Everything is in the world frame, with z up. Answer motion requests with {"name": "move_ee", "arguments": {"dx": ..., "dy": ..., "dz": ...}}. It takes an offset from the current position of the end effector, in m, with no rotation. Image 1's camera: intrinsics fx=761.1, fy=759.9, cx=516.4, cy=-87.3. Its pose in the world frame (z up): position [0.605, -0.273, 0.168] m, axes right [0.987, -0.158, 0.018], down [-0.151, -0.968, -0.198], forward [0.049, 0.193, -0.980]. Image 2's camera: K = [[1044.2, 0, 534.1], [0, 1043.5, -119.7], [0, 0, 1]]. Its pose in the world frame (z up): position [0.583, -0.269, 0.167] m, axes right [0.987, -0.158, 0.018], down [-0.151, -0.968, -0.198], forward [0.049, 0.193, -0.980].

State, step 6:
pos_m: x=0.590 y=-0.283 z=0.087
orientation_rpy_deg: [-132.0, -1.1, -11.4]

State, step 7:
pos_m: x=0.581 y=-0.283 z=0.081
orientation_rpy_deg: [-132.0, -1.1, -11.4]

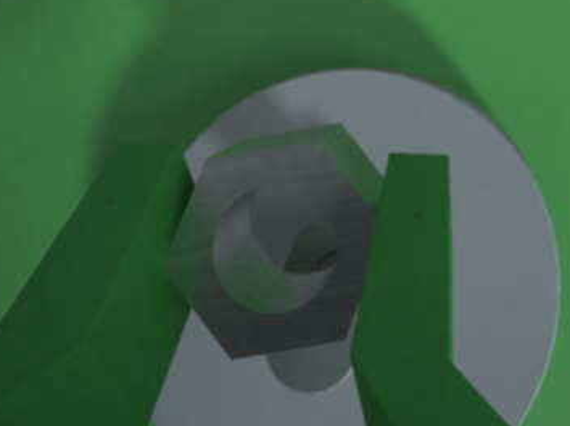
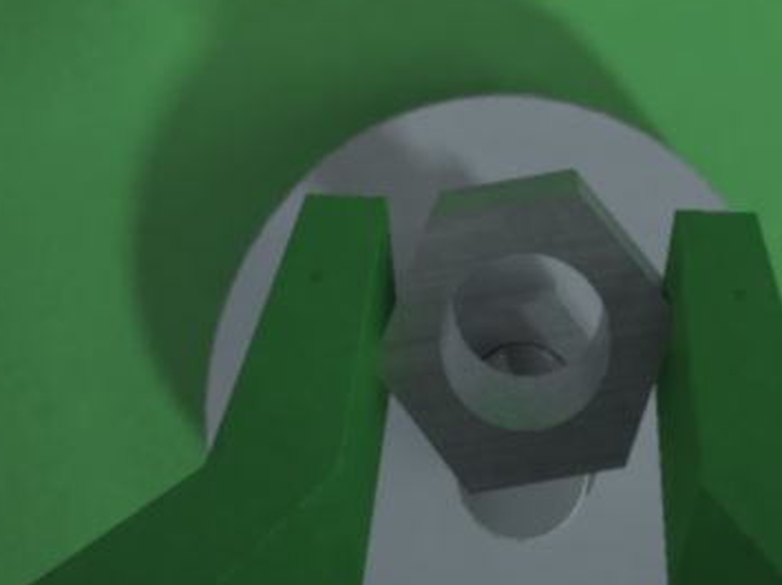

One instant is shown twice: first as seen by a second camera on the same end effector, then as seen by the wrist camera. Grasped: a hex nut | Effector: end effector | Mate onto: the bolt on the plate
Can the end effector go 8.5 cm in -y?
{"name": "move_ee", "arguments": {"dx": 0.000, "dy": -0.085, "dz": 0.000}}
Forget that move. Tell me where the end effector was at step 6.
x=0.590 y=-0.283 z=0.087
